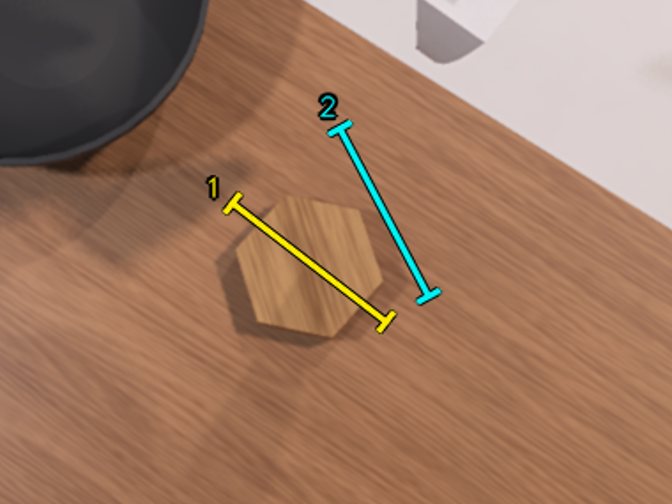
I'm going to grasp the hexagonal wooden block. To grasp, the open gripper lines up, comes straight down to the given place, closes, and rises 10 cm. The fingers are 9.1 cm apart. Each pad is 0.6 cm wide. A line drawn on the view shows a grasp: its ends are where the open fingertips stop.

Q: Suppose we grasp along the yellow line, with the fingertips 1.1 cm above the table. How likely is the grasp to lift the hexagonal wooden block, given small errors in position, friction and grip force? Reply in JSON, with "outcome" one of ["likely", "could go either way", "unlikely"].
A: {"outcome": "likely"}
